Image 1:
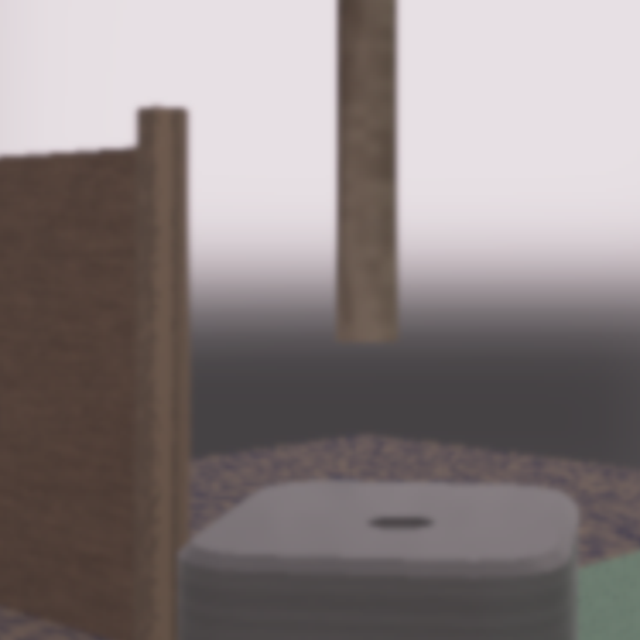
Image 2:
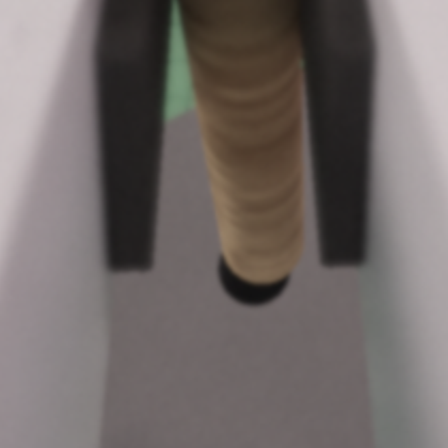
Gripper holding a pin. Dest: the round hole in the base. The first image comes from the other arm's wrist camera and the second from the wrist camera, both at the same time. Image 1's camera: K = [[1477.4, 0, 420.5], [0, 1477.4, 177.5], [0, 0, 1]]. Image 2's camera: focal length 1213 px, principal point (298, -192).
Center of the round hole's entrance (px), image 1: (400, 522)
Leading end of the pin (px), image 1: (367, 340)
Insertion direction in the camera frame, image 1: [0.00, 1.00, -0.04]
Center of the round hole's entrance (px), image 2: (254, 267)
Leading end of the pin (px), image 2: (263, 240)
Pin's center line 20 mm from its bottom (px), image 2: (254, 148)
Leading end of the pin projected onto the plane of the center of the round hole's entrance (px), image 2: (264, 307)
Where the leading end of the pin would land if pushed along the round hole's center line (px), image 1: (367, 520)

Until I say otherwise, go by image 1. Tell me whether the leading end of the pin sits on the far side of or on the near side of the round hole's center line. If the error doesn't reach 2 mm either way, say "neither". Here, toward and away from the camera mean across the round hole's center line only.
neither

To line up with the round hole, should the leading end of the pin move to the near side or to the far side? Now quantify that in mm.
Near side, 1.4 mm

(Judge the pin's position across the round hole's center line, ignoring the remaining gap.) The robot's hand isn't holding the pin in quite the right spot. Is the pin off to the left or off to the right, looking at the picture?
It's off to the left.

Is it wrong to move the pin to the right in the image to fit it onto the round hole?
No

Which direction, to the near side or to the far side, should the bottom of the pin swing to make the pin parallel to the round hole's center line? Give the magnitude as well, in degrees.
Far side, 2 degrees

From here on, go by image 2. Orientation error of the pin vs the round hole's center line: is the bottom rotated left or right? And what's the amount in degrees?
Right, 1 degree

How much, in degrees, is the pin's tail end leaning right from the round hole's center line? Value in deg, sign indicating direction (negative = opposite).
-1
